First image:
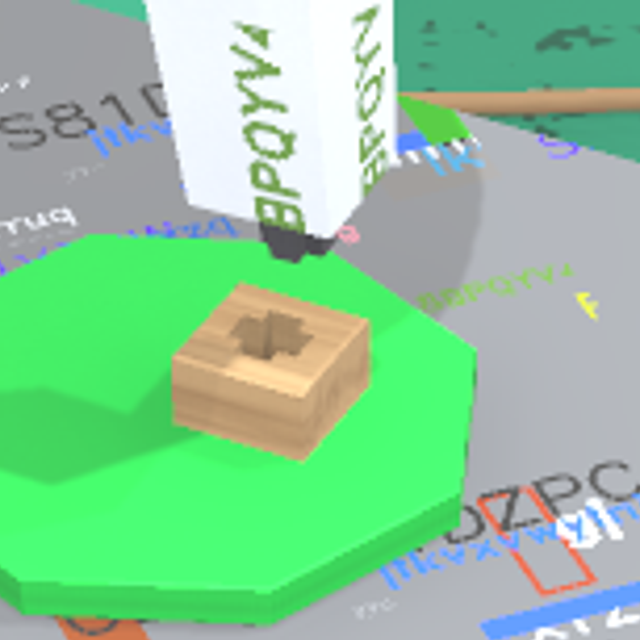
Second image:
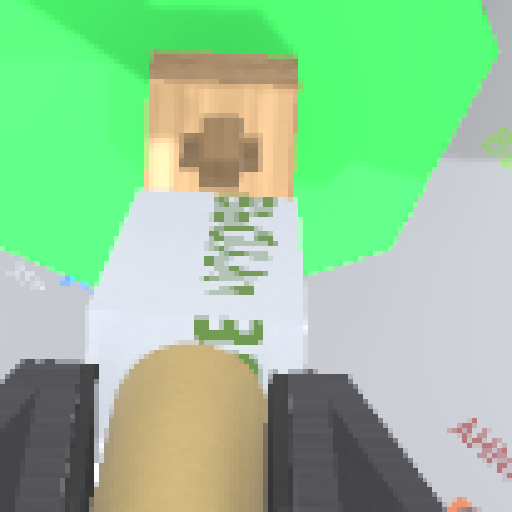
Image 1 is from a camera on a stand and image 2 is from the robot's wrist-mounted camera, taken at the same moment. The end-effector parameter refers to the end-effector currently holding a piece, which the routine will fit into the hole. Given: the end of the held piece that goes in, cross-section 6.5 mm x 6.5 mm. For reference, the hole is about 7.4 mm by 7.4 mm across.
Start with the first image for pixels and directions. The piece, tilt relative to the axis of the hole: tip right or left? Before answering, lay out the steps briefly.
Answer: Tip at [299, 242]
20 mm back along its center line: [278, 61]
If it were straight, that would be at [294, 58]
The difference has a component of 15.6 px left
At about 11.23 px/mm, that's 15.6 / 11.23 = 1.4 mm
Its rear end leans asin(1.4 / 20) = 4° that way, so its tip points right
So: right

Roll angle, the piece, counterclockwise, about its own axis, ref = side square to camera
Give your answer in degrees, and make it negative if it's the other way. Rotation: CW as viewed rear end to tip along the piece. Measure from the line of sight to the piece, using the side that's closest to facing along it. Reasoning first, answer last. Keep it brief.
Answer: Across its tip, its midline runs from [268, 234] to [331, 250]
Square to the camera, that would run from [264, 246] to [335, 238]
So it's rolled about 31° clockwise
So: -31

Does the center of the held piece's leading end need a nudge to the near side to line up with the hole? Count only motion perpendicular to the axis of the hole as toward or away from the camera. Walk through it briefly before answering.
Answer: The first image: tip at [299, 242], hole at [270, 335]
The second image: tip at [219, 241], hole at [220, 153]
Let g be the gap along the axis, d the offset away from the first image's camera, and s the offset to the right in the first image
s ≈ 3.0 mm
In the first image it looks 8.5 mm out along the axis: 0.81 g + 0.58 d = 8.5
In the second image it looks 0.0 mm across the axis (right is positive): 0.89 d + 0.45 s = 0.0
Solving: g = 11.6 mm, d = -1.5 mm
So: no

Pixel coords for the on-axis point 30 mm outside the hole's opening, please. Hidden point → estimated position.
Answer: [260, 63]

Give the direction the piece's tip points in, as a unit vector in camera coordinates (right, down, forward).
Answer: [0.01, 0.73, 0.69]

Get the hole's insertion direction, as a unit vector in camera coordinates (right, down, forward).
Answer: [-0.05, 0.74, 0.67]

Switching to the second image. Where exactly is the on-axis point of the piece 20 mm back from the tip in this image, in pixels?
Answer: [204, 340]

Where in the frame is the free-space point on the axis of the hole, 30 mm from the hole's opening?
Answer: [218, 304]

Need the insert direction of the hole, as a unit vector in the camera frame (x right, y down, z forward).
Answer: [0.04, -0.35, 0.94]

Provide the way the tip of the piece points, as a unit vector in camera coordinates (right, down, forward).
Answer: [0.09, -0.29, 0.95]

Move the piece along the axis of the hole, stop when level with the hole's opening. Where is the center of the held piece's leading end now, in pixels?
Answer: [219, 186]

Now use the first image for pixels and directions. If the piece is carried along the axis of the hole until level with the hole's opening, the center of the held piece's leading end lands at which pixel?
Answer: [303, 345]

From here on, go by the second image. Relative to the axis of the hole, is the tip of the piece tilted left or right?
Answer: right

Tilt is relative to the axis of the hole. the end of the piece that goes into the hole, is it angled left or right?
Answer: right
